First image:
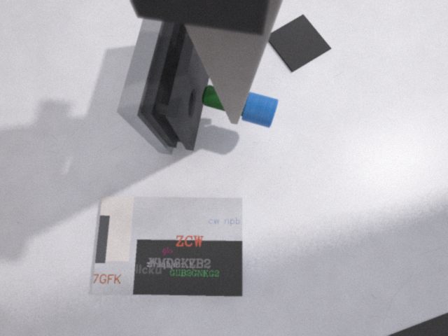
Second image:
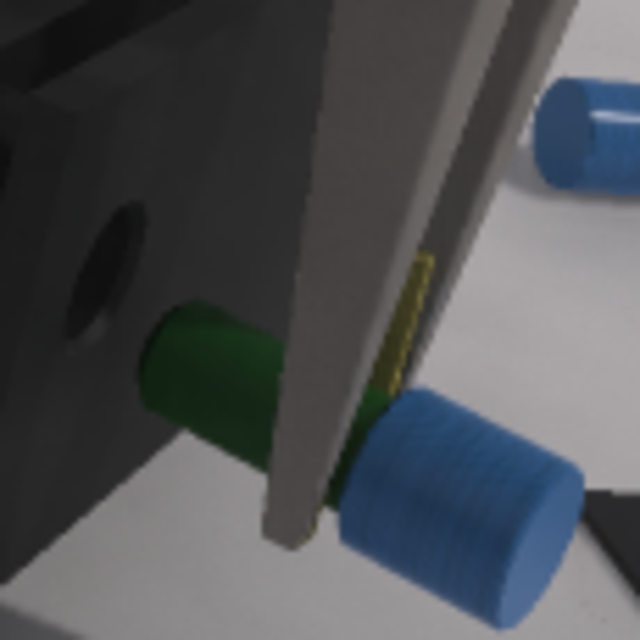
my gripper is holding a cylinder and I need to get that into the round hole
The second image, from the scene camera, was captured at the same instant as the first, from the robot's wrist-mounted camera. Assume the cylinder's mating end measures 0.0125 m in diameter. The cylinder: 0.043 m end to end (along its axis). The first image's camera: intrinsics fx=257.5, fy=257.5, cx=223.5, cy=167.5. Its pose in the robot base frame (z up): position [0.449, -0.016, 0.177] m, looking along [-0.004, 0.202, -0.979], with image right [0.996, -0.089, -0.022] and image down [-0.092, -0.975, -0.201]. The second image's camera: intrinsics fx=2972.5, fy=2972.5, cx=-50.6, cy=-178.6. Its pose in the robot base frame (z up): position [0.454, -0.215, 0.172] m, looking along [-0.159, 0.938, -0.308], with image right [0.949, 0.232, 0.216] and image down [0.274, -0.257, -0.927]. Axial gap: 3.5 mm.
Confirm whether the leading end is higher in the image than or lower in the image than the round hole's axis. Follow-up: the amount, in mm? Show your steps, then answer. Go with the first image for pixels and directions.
Leading end at (204, 94), round hole at (192, 104)
Gap along the axis ≈ 3.5 mm
Pushed straight in, it lands at (198, 93)
Its miss has a component of 11.2 px up in the image
Scale that way ≈ 1.78 px/mm
Offset = 11.2 / 1.78 = 6.3 mm
Answer: 6.3 mm higher
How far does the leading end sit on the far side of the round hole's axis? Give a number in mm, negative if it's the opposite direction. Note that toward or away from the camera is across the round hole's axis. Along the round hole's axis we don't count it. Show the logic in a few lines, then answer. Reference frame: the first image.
The first image: leading end at (204, 94), round hole at (192, 104)
The second image: leading end at (162, 347), round hole at (105, 277)
Let g be the gap along the axis, d the offset away from the first image's camera, and s the offset downward in the first image
s ≈ -6.3 mm
In the first image it looks 6.5 mm out along the axis: 0.98 g + 0.21 d = 6.5
In the second image it looks 4.0 mm across the axis (down is positive): 0.61 d + 0.79 s = 4.0
Solving: g = 3.5 mm, d = 14.7 mm
Answer: 14.7
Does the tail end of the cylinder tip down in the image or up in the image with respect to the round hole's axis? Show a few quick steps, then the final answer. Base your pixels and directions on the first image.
Leading end at (204, 94)
30 mm back along its center line: (252, 107)
If it were straight, that would be at (253, 102)
The difference has a component of 5.7 px down in the image
At about 1.73 px/mm, that's 5.7 / 1.73 = 3.3 mm
Its tail end leans asin(3.3 / 30) = 6° that way, so its leading end points up in the image
Answer: down
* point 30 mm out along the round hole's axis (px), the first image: (245, 112)
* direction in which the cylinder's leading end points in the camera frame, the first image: [-0.95, -0.29, 0.08]
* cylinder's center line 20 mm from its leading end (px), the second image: (330, 437)
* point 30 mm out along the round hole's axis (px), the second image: (386, 404)
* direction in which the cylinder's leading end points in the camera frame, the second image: [-0.79, -0.35, 0.50]
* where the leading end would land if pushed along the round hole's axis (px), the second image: (132, 333)
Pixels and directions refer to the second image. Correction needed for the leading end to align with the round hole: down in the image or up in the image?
up
